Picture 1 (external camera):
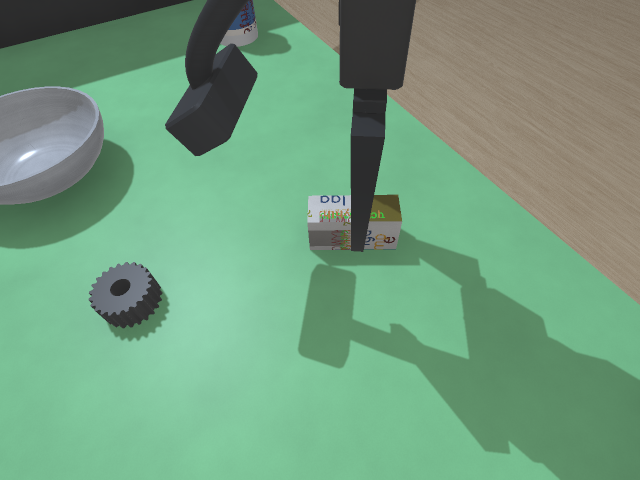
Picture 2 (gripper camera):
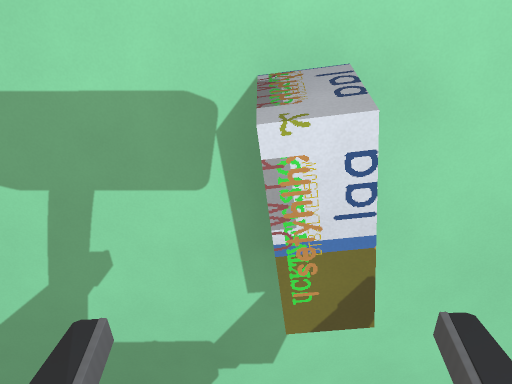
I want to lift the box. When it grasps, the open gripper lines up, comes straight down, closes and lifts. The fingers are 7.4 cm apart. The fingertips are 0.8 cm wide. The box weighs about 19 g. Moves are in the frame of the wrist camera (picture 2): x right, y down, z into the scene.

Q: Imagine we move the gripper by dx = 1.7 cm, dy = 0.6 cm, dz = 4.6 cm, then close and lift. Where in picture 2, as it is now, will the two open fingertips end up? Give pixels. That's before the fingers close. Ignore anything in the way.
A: (206, 302) and (427, 298)

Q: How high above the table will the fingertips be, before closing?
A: 2.6 cm

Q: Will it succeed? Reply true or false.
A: true

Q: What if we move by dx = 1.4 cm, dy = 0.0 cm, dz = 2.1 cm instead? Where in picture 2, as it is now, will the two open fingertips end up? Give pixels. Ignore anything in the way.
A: (187, 304) and (453, 298)

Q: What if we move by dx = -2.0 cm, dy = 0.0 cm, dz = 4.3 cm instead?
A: (93, 286) and (317, 282)

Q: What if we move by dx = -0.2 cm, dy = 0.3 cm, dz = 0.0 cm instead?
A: (104, 341) and (428, 336)

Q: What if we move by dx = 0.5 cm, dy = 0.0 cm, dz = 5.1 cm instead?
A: (173, 281) and (386, 277)

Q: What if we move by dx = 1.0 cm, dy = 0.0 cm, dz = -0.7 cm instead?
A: (144, 339) and (494, 333)
